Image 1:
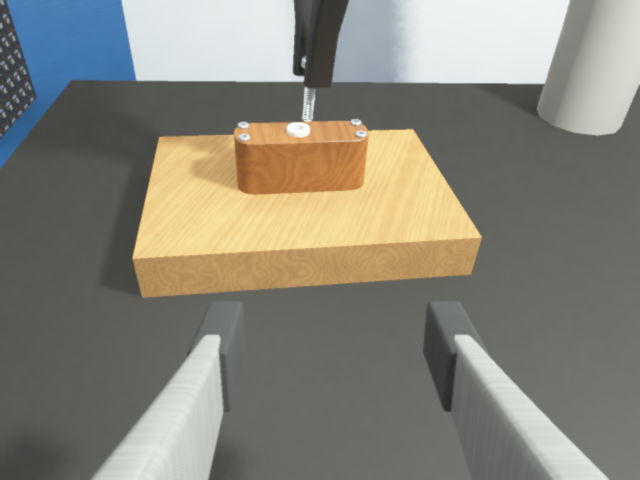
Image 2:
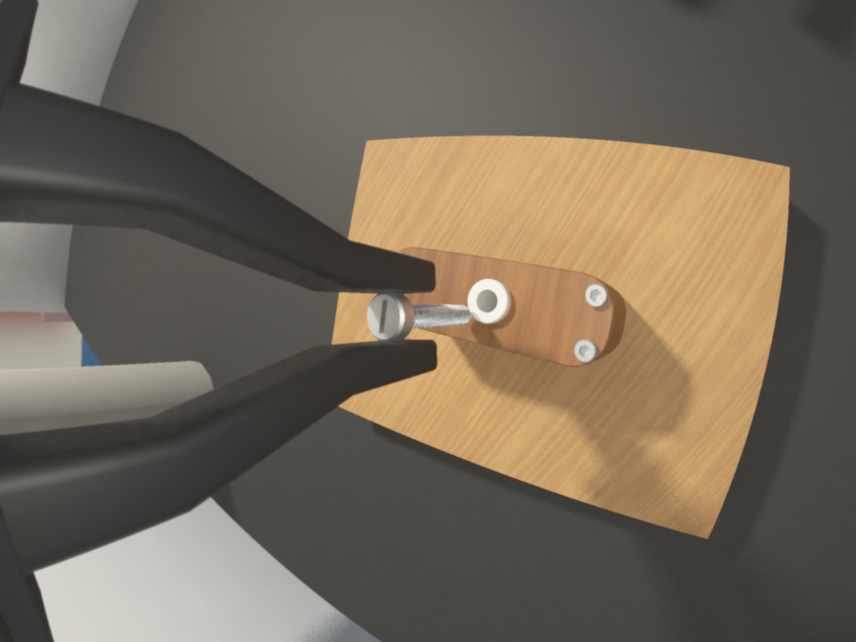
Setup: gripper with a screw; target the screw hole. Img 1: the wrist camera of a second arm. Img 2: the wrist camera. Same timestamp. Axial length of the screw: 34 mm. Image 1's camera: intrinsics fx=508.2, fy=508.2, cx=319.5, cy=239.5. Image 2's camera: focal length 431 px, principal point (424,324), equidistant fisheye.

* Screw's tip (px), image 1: (307,119)
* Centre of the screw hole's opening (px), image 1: (298,127)
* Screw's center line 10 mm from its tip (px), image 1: (308,102)
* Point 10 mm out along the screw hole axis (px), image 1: (298,110)
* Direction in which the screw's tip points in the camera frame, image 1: [-0.10, 0.81, 0.58]
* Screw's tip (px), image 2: (462,315)
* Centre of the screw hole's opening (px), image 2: (486,301)
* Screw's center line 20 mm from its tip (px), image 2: (420,316)
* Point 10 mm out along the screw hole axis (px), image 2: (471,299)
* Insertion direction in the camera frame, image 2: [0.54, -0.01, 0.84]
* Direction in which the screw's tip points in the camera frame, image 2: [0.60, -0.03, 0.80]
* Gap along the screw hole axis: 2.1 mm
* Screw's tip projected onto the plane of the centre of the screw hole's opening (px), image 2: (466,315)
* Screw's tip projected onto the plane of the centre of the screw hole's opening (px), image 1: (307,123)
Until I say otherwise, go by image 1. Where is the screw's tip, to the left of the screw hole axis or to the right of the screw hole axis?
Right
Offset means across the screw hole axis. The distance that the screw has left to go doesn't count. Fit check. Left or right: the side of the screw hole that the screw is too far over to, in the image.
Right
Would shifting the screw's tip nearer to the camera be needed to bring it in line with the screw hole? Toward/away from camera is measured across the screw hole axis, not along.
Yes
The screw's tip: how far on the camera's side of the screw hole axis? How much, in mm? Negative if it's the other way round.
-6.0
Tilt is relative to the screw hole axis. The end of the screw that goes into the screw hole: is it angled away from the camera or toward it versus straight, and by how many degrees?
Toward the camera, 3°
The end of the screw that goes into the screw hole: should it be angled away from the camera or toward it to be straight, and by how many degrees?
Away from the camera, 3°
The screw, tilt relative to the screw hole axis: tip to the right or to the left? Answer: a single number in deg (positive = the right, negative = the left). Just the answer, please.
-4
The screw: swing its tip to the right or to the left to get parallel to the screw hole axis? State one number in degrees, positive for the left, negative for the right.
-4
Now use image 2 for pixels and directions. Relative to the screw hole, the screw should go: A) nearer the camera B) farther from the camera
A
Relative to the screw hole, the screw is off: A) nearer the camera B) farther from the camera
B
